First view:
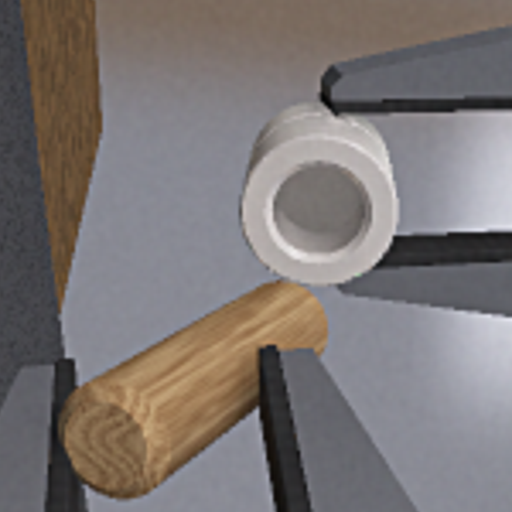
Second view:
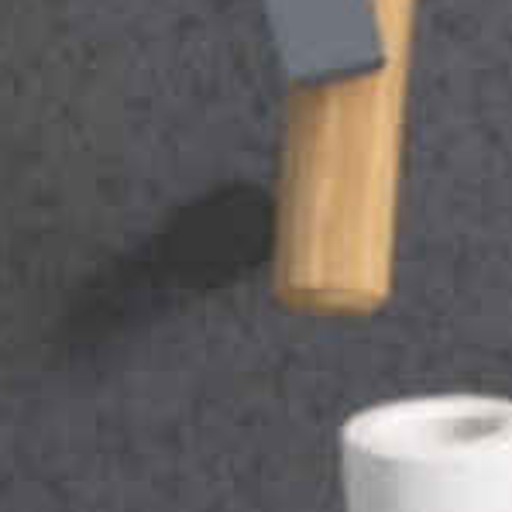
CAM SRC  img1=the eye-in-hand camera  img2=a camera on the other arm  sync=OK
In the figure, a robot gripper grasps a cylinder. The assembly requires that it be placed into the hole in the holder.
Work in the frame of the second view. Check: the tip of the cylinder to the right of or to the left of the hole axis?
left
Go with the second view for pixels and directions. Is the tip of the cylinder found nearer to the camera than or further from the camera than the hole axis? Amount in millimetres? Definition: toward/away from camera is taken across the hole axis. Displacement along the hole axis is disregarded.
further, 4.3 mm
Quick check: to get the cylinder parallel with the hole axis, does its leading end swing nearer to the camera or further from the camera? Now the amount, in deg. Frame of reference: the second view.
further, 18.6°
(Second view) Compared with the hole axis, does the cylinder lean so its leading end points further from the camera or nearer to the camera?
nearer
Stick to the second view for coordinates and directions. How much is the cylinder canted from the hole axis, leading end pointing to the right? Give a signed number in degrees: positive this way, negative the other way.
-7.5
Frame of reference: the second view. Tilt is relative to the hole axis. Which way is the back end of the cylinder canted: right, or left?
It's canted right.
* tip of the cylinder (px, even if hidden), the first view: (287, 324)
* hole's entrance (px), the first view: (318, 212)
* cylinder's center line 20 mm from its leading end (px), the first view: (224, 366)
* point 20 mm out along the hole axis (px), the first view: (318, 261)
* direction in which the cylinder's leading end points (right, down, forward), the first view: [0.36, -0.29, 0.89]
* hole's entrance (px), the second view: (442, 423)
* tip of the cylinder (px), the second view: (328, 310)
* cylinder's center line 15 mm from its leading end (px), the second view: (340, 168)
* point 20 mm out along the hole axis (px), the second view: (433, 227)
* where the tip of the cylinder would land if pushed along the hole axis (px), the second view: (336, 419)
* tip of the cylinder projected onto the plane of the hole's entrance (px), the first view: (290, 292)
